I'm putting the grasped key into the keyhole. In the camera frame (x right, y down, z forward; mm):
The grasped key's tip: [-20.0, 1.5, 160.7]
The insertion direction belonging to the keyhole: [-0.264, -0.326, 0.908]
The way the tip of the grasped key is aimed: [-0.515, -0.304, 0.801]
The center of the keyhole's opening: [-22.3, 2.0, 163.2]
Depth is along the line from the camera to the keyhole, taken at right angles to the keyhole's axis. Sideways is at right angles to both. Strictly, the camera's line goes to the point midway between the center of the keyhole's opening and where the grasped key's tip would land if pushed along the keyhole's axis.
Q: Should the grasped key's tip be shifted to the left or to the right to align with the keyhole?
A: left

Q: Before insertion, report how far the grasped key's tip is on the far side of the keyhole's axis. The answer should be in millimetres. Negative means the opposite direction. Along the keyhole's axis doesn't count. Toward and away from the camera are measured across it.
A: -0.7

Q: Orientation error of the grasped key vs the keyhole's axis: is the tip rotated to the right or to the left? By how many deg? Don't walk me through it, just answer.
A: 15° left

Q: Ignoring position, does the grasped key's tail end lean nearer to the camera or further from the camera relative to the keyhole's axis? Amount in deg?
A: 6° further
